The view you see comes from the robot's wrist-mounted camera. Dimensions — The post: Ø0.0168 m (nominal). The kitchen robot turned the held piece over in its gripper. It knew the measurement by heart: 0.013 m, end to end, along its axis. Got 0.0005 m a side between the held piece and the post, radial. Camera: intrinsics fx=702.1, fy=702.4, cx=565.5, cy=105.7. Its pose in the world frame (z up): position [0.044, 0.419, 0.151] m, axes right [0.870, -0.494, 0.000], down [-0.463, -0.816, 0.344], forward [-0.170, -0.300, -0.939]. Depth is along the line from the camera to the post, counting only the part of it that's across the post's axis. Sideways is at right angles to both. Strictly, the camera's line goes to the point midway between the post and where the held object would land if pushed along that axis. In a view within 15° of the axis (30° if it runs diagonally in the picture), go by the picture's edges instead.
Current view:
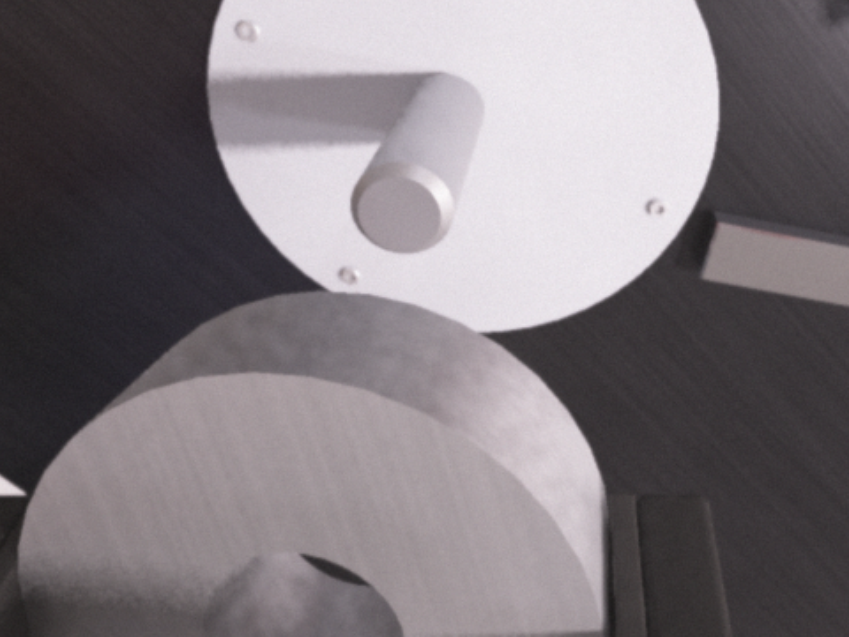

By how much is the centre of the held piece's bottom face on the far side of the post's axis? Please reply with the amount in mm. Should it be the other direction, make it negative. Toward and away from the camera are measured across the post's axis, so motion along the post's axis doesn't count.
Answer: +6.9
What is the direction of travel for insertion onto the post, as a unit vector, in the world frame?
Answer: [0.00, 0.00, -1.00]
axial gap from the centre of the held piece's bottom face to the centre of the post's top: 46.1 mm
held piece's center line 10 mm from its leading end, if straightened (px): [329, 616]
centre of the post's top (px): [399, 214]
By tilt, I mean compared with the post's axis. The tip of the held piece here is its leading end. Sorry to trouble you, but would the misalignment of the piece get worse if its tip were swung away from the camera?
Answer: Yes
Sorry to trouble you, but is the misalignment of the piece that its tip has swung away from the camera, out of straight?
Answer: Yes
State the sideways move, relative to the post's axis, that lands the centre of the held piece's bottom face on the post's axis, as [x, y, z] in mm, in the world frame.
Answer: [0.0, 11.0, 0.0]
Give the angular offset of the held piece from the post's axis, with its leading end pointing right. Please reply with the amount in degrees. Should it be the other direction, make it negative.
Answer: +7
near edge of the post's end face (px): [412, 179]
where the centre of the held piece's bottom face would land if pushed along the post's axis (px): [437, 266]
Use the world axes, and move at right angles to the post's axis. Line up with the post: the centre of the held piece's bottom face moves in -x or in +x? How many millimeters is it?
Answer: 0.0 mm
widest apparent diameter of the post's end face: 84 px
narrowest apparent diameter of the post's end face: 72 px
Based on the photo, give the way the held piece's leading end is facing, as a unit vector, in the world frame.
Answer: [0.02, -0.14, -0.99]
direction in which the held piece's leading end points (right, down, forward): [0.09, -0.24, 0.97]
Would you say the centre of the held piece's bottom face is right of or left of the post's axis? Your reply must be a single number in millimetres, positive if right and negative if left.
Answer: +8.6
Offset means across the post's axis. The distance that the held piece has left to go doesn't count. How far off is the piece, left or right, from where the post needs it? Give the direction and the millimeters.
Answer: 8.6 mm right
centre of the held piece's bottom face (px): [360, 516]
